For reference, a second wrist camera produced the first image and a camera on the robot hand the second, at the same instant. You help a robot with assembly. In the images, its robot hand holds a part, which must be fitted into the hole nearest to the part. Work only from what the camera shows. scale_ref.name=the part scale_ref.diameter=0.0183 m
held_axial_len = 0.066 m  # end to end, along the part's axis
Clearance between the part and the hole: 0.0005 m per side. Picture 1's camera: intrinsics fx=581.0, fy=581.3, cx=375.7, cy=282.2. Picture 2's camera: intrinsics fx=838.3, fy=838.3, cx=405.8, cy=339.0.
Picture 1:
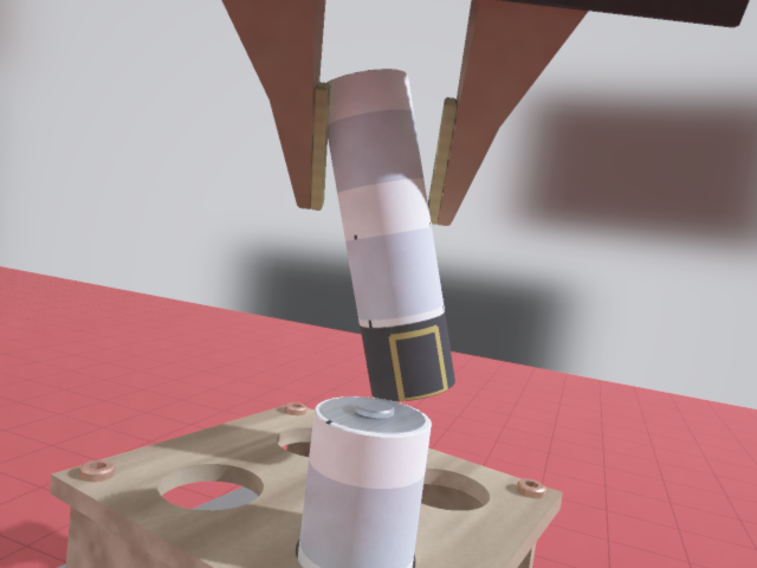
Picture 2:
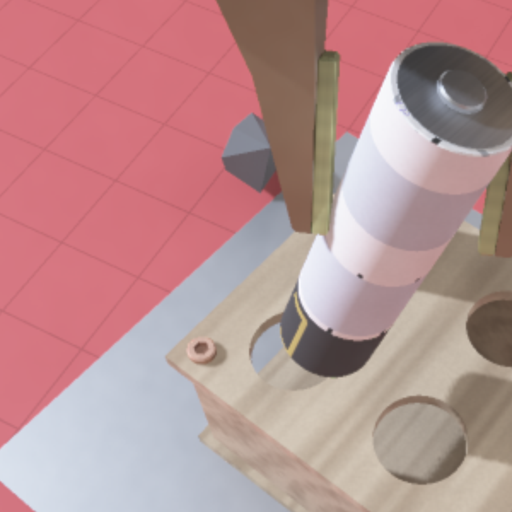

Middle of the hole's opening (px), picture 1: (443, 487)
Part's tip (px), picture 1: (413, 388)
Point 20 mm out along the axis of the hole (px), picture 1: (455, 394)
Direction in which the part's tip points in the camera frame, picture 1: [0.16, 0.98, 0.09]
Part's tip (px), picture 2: (327, 334)
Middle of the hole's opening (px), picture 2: (295, 349)
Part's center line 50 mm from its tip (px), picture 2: (418, 170)
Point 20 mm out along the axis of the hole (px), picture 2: (288, 298)
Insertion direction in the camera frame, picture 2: [-0.05, 0.49, 0.87]
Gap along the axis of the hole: 18.6 mm
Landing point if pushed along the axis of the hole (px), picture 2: (330, 378)
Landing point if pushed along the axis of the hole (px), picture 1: (402, 471)
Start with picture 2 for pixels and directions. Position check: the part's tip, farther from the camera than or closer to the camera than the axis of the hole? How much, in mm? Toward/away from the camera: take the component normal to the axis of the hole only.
Closer, 7.8 mm
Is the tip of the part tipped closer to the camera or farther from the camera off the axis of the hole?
Farther
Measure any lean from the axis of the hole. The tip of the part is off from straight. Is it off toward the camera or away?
away
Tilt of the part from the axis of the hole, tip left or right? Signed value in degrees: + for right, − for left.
-16
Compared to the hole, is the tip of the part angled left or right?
Left.
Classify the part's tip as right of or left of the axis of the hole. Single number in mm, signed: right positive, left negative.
+6.6
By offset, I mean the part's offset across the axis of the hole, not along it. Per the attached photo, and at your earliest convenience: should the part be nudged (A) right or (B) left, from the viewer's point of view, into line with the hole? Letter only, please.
B
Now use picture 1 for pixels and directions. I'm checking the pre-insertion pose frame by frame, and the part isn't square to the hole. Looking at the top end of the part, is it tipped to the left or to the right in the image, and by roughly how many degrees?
To the left, about 16°
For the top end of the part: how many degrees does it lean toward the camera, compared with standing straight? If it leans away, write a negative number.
+3°
